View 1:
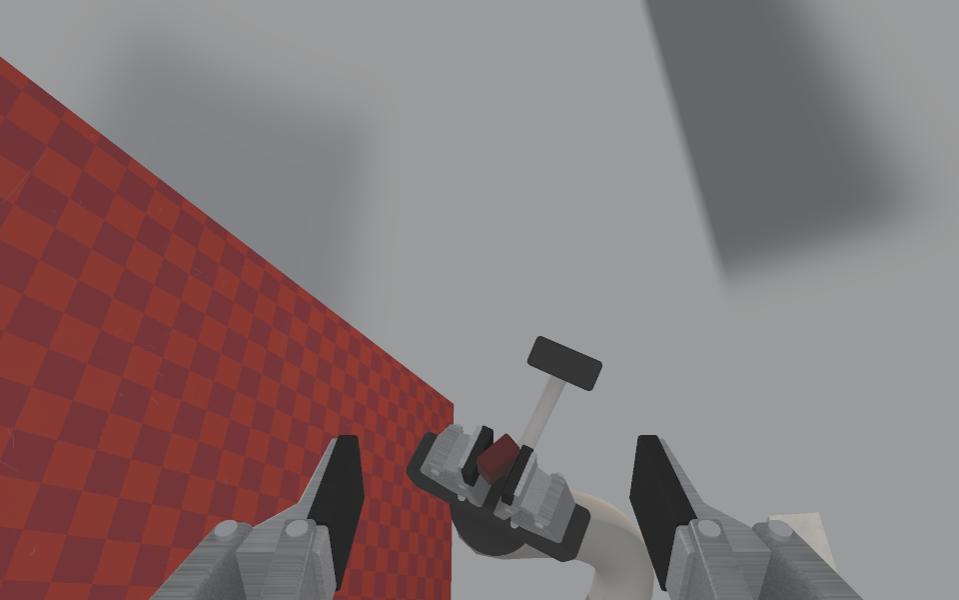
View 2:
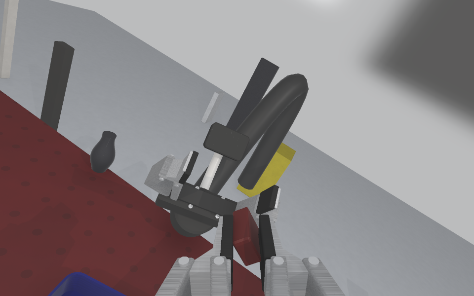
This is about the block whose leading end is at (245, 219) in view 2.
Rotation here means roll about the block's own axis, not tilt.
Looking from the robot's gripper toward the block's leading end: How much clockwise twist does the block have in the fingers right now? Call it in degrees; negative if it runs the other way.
-24
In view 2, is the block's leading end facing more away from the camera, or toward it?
away
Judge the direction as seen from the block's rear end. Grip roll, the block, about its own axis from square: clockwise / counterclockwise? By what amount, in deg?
counterclockwise, 24°
